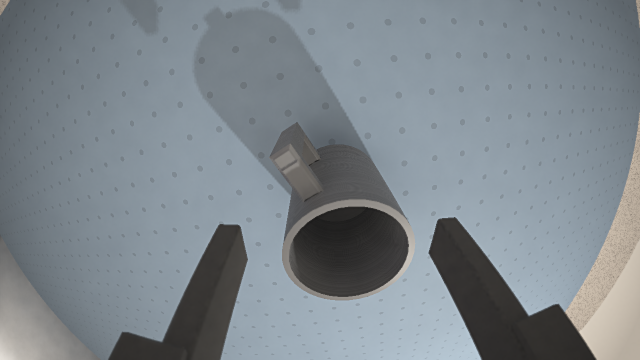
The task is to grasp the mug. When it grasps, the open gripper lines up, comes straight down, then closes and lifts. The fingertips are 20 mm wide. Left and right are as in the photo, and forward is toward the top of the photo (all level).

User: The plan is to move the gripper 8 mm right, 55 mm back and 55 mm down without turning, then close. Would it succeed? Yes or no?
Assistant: No

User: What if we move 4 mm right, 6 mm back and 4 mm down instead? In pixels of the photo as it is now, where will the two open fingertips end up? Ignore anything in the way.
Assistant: (257, 247) and (432, 240)

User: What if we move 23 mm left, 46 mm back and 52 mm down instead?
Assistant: (240, 246) and (355, 246)

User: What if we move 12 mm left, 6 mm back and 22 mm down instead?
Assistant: (234, 223) and (391, 220)
